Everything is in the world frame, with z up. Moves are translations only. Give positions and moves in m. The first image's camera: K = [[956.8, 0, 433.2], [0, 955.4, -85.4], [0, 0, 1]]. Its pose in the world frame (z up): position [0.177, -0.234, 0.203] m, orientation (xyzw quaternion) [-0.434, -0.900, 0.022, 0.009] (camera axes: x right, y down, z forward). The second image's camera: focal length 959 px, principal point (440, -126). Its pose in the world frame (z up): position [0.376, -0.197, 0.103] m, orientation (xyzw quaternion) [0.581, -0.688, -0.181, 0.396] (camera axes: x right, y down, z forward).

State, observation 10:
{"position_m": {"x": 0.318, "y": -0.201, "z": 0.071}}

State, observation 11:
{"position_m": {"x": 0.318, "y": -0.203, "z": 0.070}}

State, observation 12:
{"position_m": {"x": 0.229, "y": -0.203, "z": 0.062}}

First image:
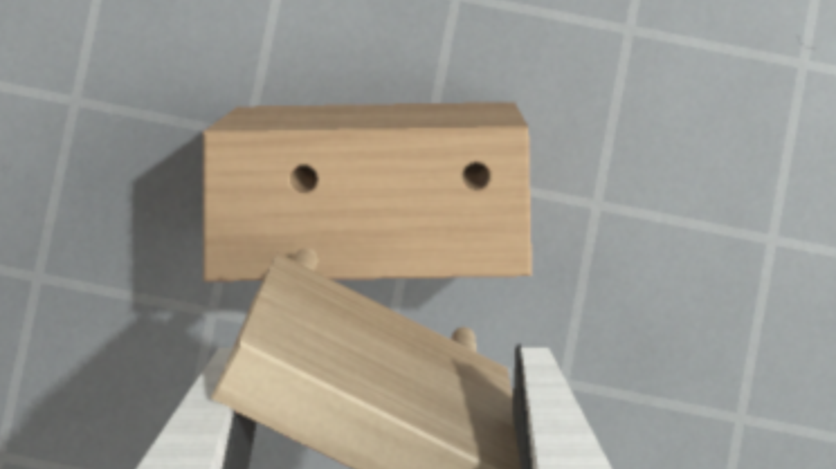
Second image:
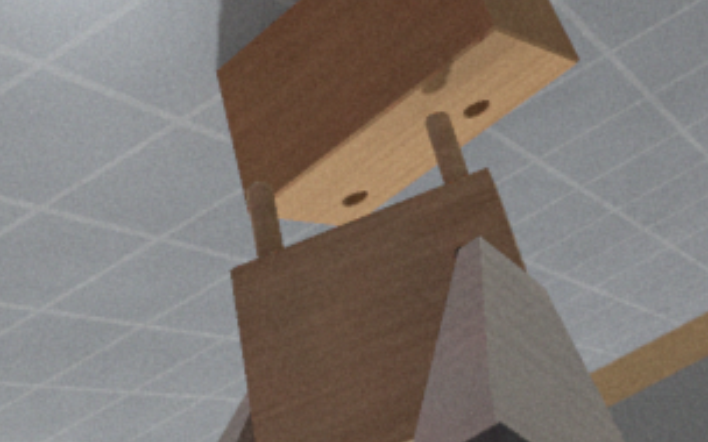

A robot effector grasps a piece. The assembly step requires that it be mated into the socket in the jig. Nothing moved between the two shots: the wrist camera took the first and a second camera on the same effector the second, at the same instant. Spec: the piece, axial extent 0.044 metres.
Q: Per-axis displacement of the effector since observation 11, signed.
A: {"x": -0.089, "y": 0.000, "z": -0.008}
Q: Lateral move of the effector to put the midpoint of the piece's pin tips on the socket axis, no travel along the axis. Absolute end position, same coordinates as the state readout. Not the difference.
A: {"x": 0.213, "y": -0.215, "z": 0.062}
